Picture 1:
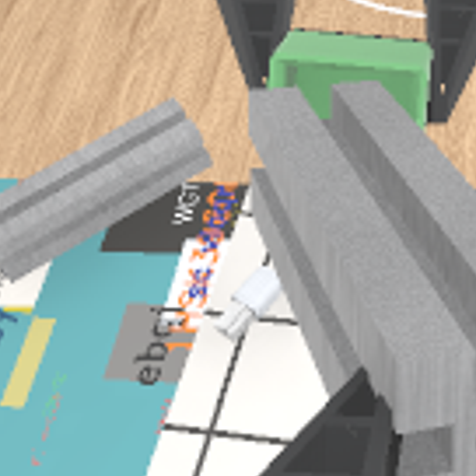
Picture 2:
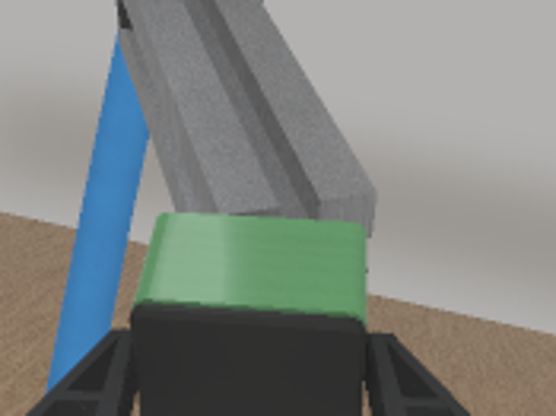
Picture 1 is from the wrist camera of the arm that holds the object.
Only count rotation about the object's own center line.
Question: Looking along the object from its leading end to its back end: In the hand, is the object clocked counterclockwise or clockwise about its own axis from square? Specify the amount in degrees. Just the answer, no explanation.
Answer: 0°
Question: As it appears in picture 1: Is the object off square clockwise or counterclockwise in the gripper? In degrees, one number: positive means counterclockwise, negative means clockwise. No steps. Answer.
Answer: 0
